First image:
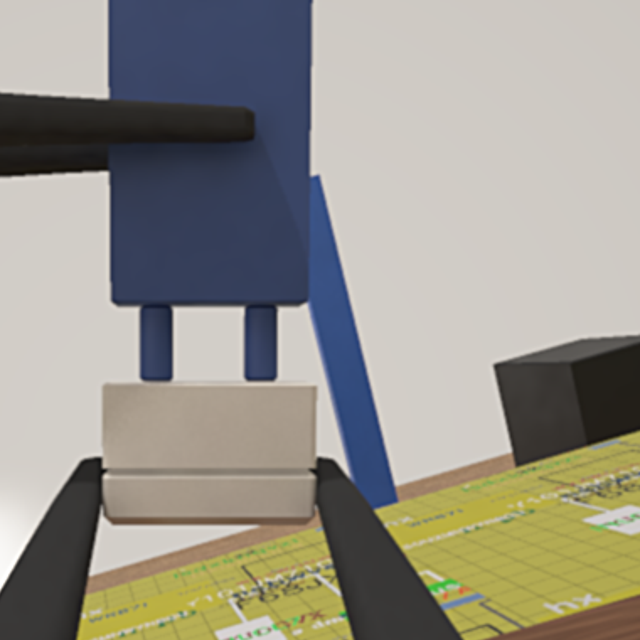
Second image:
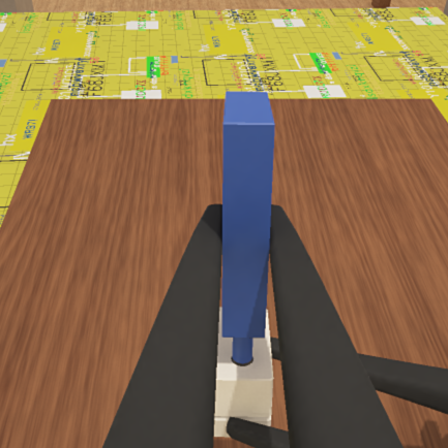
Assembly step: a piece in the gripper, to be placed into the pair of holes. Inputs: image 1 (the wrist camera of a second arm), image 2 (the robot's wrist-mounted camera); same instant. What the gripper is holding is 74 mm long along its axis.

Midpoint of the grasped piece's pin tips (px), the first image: (208, 381)
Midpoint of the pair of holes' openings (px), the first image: (208, 382)
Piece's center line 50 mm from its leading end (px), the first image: (209, 84)
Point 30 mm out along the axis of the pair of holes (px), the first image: (208, 206)
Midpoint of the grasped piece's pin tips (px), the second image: (242, 339)
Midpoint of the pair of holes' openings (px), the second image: (242, 339)
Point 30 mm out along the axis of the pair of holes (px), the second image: (244, 256)
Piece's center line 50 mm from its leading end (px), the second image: (245, 192)
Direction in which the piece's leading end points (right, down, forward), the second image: [-0.01, 0.91, 0.42]
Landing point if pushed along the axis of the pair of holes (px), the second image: (242, 339)
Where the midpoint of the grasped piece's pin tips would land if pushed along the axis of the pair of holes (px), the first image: (208, 382)
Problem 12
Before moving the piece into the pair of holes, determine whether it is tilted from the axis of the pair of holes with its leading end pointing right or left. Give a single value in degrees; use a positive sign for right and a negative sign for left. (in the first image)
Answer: 0
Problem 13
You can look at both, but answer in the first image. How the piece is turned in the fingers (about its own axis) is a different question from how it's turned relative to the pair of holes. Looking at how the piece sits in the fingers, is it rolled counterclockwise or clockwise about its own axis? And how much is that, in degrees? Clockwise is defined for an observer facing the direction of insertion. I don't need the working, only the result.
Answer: 0°
